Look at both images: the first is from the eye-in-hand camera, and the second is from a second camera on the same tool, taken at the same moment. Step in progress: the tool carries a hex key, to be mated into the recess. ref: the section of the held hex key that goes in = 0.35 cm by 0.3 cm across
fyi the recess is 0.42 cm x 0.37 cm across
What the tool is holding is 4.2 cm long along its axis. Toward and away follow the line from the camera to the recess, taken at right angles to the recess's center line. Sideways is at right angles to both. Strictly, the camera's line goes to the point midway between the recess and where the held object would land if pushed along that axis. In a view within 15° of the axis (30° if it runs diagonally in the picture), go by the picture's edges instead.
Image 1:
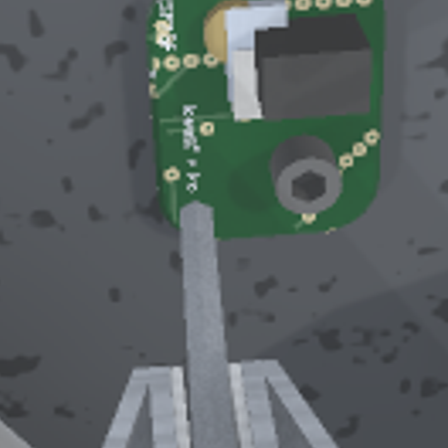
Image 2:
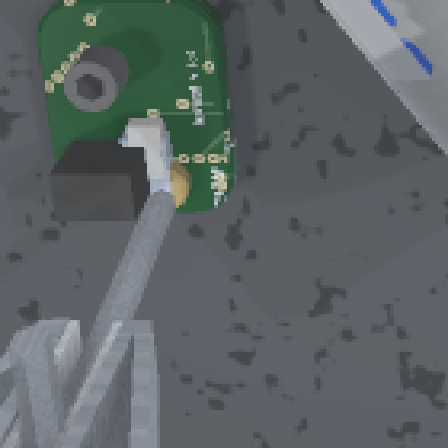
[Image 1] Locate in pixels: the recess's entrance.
[308, 186]
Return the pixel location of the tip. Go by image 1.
[195, 215]
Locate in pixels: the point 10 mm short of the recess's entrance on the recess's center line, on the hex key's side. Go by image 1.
[324, 238]
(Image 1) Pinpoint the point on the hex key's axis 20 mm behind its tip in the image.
[205, 343]
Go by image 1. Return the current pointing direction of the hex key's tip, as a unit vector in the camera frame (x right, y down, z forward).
[0.03, -0.49, 0.87]
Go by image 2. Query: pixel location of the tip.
[162, 200]
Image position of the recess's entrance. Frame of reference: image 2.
[90, 87]
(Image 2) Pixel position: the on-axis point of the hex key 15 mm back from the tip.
[129, 282]
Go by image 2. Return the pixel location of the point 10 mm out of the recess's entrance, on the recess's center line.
[62, 125]
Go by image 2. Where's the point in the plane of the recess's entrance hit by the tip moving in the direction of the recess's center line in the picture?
[194, 136]
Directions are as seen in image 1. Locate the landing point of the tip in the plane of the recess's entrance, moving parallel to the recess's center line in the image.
[184, 138]
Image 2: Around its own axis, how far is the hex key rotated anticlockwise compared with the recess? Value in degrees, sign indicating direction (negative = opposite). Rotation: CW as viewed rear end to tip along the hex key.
-1
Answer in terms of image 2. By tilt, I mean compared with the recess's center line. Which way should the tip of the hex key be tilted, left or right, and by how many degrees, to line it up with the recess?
Right, 3 degrees
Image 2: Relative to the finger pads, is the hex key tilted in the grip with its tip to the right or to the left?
left
